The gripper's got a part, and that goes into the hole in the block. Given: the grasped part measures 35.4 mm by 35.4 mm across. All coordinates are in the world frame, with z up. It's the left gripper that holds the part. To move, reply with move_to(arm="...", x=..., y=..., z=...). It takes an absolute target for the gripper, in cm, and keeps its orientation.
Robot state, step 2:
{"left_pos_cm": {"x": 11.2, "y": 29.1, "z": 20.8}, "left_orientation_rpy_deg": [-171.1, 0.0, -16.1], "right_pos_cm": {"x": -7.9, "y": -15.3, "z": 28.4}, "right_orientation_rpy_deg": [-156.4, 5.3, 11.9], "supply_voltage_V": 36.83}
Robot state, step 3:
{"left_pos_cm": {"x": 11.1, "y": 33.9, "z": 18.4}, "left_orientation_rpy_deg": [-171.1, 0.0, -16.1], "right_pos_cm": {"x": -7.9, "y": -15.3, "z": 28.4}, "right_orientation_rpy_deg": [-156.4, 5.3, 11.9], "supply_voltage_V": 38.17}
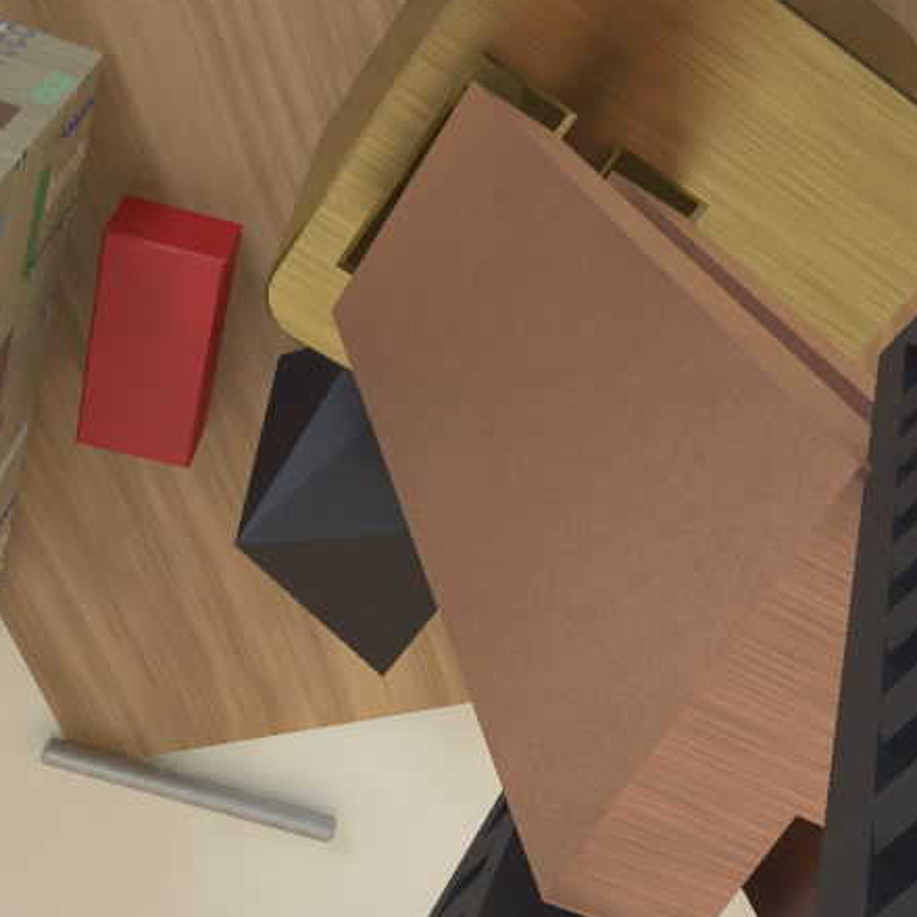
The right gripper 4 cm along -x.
move_to(arm="right", x=-11.9, y=-15.3, z=28.4)
